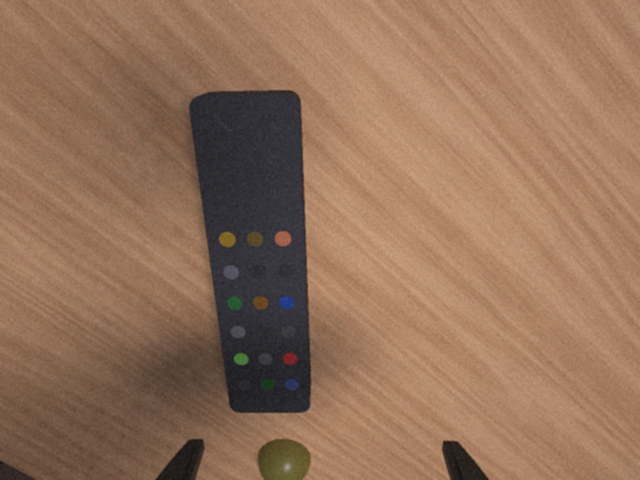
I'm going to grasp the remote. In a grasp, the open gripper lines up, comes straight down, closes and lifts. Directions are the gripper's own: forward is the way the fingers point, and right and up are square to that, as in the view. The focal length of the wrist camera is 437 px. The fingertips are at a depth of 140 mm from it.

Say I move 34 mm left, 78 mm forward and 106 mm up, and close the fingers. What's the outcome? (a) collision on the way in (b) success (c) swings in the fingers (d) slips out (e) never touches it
e

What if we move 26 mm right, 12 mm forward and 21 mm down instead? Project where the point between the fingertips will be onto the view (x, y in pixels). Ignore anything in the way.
(395, 458)

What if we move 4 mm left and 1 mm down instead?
(310, 447)

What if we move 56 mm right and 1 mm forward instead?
(497, 443)

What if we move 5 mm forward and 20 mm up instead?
(322, 382)
